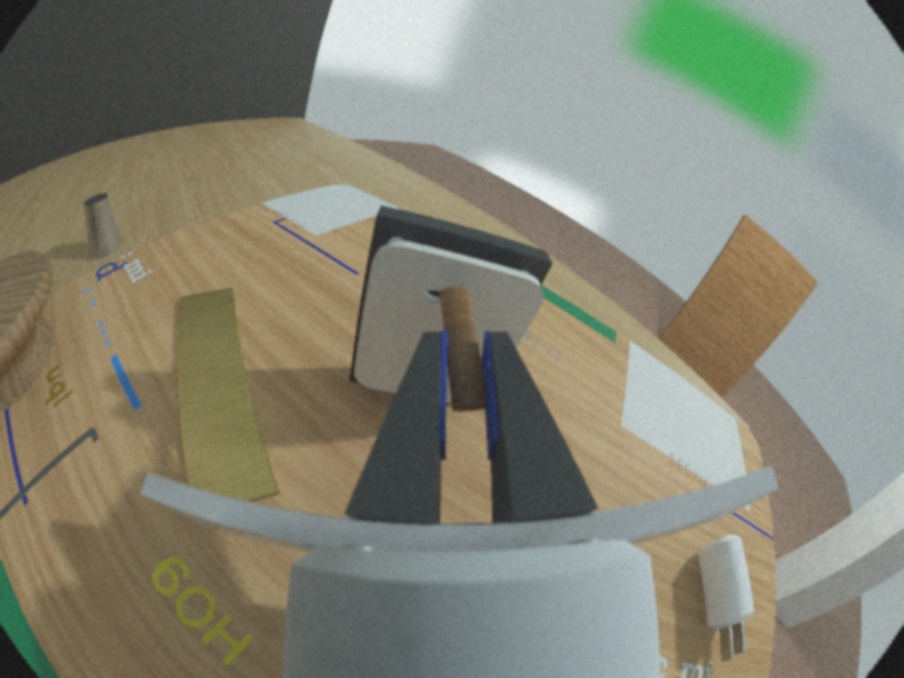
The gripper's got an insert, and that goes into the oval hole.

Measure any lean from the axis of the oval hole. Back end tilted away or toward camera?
away

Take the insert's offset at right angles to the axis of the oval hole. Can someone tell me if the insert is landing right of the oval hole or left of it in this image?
It's landing right of it.

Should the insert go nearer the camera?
No

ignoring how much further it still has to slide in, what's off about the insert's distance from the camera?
it's too close

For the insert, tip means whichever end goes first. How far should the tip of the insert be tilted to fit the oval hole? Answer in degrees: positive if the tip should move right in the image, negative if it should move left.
+4°

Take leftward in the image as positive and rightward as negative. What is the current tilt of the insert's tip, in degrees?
4°

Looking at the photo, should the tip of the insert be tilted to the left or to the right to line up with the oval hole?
To the right.

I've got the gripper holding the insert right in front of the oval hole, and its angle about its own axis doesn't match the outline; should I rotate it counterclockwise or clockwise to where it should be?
Rotate it 17° clockwise.

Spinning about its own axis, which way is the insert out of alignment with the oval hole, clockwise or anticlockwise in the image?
It's out anticlockwise.
